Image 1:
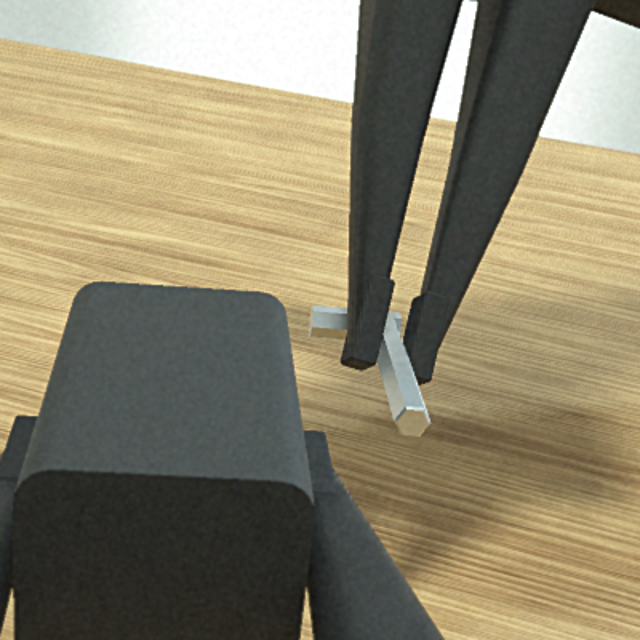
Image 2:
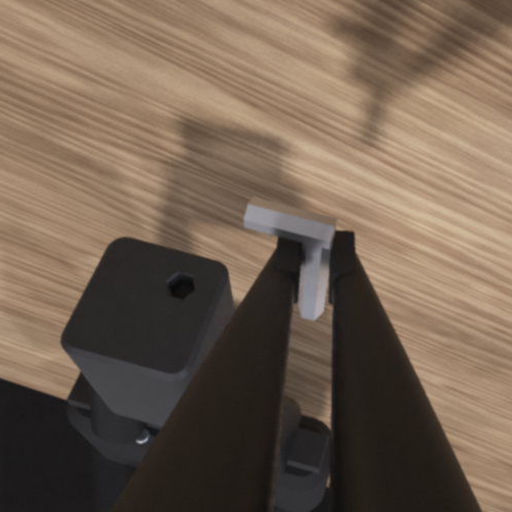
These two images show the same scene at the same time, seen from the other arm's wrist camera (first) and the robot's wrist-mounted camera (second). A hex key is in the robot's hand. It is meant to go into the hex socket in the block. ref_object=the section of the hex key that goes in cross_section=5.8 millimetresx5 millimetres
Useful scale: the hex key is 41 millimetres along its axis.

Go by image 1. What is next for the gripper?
Move the hex key 29.5 mm left and 8.7 mm toward the camera. Then push it straight in.
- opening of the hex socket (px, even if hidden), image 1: (212, 417)
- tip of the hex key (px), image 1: (412, 422)
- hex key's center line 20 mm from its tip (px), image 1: (395, 367)
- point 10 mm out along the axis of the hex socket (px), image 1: (212, 386)
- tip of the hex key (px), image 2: (310, 309)
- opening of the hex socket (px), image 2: (180, 285)
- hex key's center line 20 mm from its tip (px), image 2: (314, 271)
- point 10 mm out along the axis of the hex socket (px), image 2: (175, 267)
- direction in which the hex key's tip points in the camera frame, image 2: [-0.13, 0.57, 0.81]
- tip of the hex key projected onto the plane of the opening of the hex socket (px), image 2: (310, 315)
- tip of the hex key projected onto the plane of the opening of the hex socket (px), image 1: (417, 435)
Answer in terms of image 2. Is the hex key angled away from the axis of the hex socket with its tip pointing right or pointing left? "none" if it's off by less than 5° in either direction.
none
